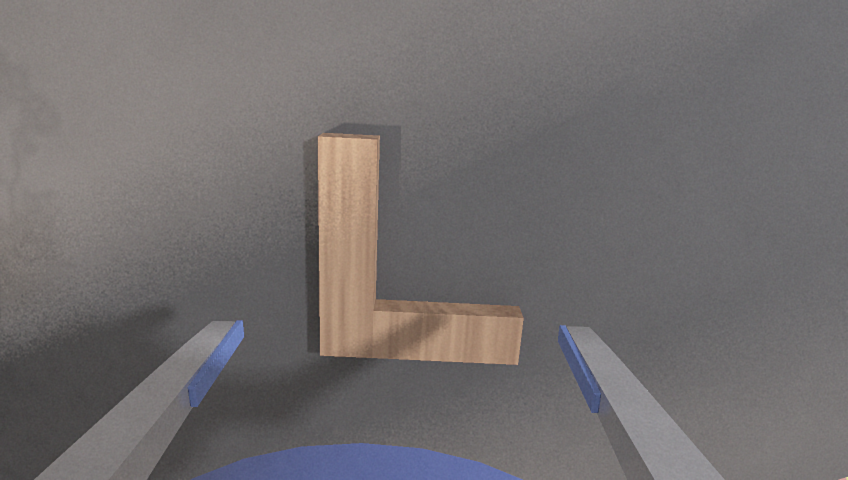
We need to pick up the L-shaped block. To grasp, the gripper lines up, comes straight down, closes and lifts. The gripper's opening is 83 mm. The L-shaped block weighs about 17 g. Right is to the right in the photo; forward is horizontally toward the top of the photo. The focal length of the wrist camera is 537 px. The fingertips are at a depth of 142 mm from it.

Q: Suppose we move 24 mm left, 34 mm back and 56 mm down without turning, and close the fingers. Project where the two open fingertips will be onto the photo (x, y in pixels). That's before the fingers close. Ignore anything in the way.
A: (237, 337) and (453, 341)

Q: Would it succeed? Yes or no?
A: No

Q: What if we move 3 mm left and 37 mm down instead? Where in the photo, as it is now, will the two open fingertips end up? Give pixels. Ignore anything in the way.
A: (271, 275) and (523, 279)

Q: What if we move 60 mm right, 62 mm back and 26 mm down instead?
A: (459, 453) and (699, 457)

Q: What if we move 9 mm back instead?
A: (247, 358) and (555, 363)

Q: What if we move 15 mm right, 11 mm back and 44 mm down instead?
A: (332, 297) and (570, 301)

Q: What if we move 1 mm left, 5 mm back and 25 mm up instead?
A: (207, 402) and (579, 407)
